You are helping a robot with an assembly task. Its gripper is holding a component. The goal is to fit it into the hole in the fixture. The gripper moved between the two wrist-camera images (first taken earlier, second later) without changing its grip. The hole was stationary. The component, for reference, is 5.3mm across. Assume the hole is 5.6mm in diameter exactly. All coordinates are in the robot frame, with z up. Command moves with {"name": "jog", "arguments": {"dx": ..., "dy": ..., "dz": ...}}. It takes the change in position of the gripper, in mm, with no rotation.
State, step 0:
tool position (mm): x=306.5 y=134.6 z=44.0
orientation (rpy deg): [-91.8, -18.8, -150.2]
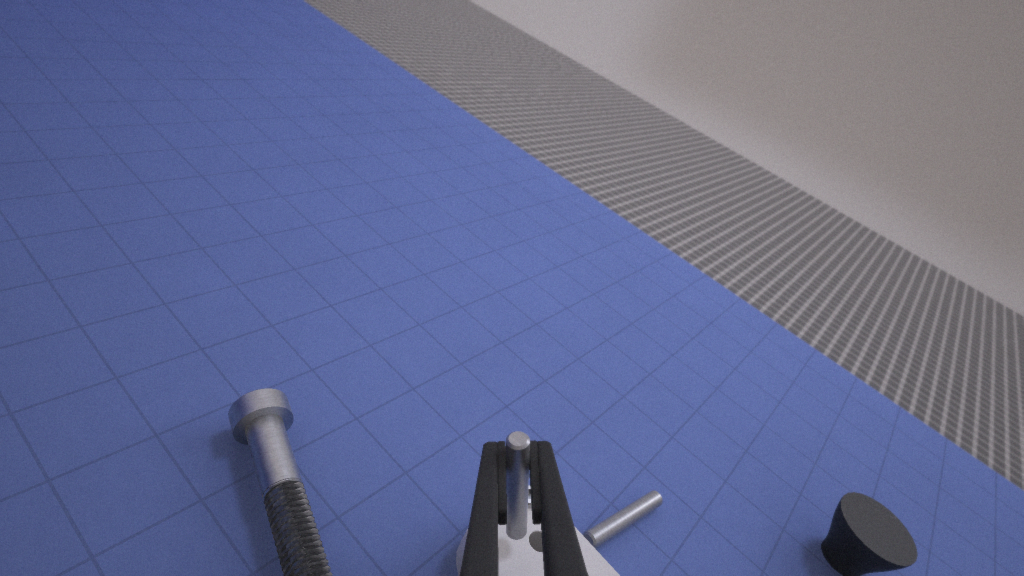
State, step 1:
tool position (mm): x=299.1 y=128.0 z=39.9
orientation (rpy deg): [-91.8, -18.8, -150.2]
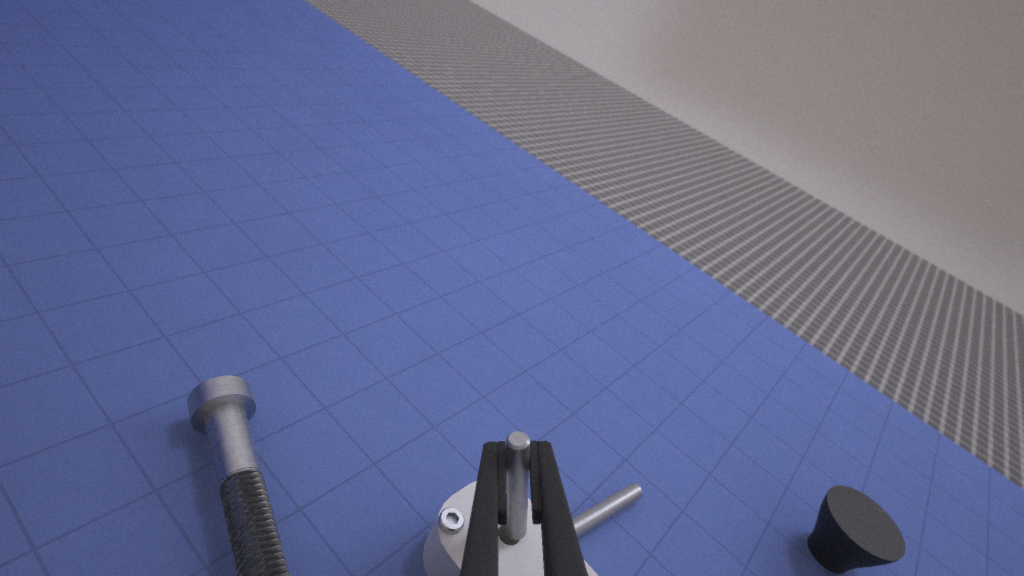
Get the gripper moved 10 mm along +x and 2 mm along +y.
{"name": "jog", "arguments": {"dx": 10.0, "dy": 2.0, "dz": 0.0}}
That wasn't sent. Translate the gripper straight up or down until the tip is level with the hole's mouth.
{"name": "jog", "arguments": {"dx": 0.0, "dy": 0.0, "dz": -0.8}}
